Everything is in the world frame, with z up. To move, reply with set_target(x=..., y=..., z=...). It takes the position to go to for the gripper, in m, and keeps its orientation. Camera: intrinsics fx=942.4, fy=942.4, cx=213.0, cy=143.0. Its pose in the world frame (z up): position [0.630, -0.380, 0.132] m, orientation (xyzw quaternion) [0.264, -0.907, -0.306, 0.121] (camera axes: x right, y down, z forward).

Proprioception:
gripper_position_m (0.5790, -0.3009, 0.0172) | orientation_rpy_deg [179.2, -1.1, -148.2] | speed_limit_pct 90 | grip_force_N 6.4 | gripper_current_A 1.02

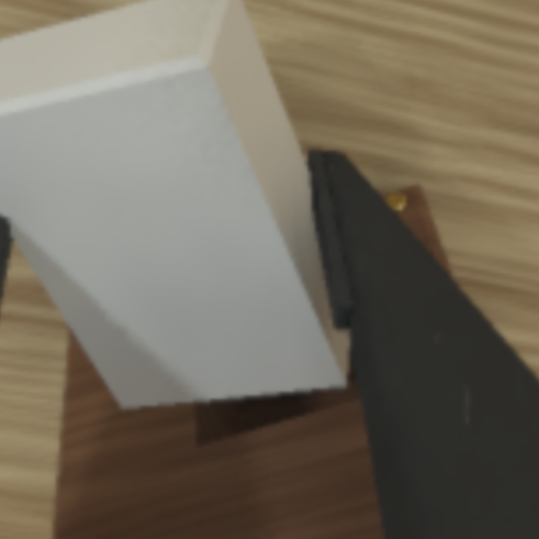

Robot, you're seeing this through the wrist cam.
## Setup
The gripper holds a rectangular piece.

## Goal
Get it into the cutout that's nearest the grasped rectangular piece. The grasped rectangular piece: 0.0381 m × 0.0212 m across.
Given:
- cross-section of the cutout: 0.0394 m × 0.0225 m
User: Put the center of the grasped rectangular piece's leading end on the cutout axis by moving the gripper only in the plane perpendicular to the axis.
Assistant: set_target(x=0.5746, y=-0.3074, z=0.0161)
